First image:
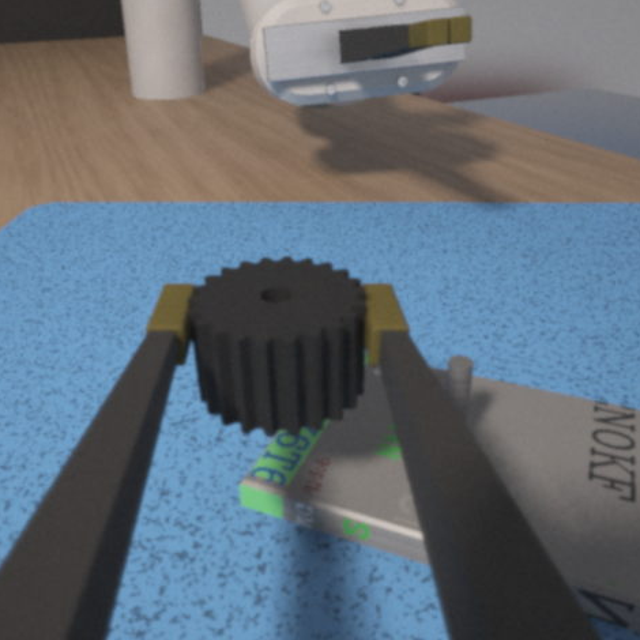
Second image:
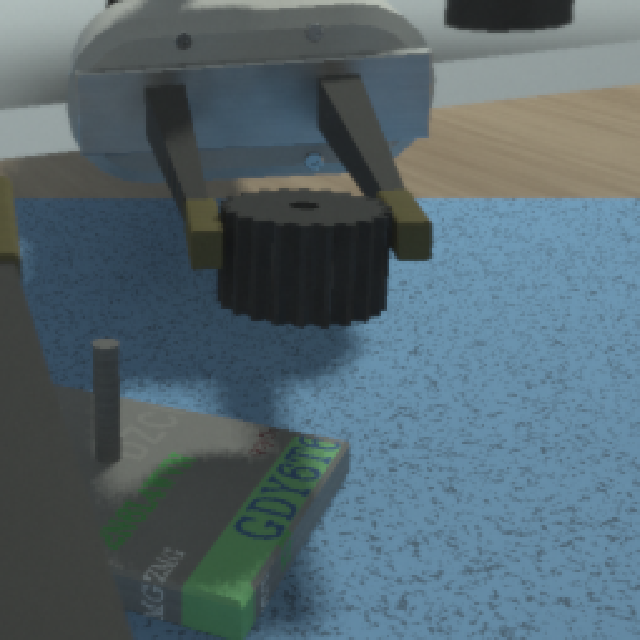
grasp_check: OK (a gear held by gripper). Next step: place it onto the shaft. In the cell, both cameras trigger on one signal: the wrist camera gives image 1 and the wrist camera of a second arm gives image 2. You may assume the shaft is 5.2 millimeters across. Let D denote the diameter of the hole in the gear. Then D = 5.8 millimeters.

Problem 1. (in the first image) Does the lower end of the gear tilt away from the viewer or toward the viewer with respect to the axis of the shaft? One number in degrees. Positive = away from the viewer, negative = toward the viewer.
3

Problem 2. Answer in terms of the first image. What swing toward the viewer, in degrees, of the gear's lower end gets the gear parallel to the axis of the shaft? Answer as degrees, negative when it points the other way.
3

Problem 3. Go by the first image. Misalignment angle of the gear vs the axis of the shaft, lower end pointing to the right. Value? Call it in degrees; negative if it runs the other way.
1

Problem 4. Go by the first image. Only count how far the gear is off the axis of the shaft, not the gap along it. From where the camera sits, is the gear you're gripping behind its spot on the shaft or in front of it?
In front
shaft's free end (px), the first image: (461, 361)
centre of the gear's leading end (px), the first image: (281, 382)
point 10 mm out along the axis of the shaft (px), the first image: (465, 319)
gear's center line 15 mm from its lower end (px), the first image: (277, 316)
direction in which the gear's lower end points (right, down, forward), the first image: [0.05, 0.86, 0.50]
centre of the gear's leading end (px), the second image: (299, 302)
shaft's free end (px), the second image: (105, 343)
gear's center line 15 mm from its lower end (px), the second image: (303, 228)
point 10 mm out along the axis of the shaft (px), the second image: (104, 294)
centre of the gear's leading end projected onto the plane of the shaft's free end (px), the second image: (299, 318)
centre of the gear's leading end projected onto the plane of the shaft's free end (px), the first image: (282, 397)

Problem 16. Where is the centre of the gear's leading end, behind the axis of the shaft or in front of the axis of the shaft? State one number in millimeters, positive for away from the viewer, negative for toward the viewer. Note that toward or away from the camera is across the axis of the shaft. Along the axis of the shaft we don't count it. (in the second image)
14.5

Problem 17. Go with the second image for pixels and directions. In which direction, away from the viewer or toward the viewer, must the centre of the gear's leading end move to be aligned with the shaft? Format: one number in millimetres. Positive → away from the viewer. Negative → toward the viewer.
-14.5
